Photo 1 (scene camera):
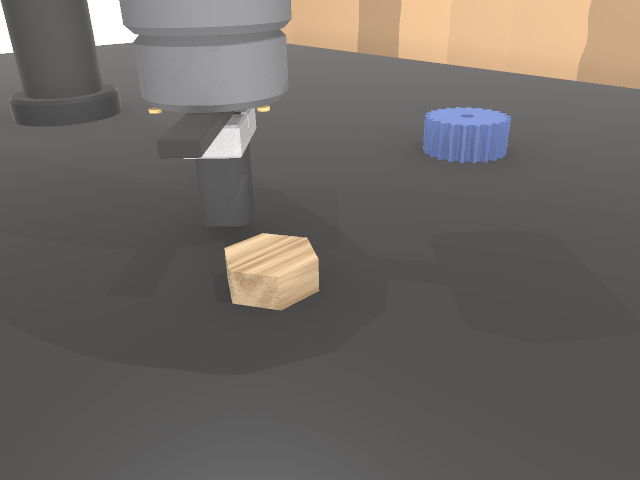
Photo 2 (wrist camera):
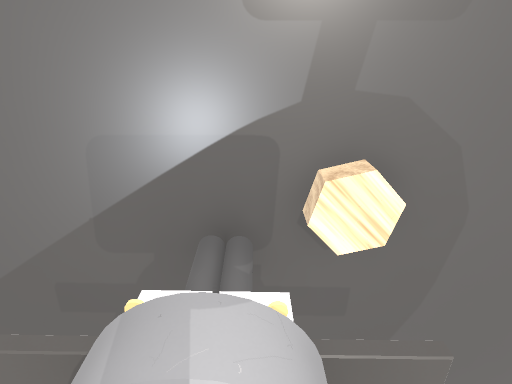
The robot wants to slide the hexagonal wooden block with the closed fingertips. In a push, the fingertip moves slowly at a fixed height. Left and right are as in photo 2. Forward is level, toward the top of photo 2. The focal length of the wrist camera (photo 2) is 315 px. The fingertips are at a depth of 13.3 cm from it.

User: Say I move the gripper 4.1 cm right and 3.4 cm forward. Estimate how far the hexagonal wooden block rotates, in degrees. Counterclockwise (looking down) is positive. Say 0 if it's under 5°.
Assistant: -44
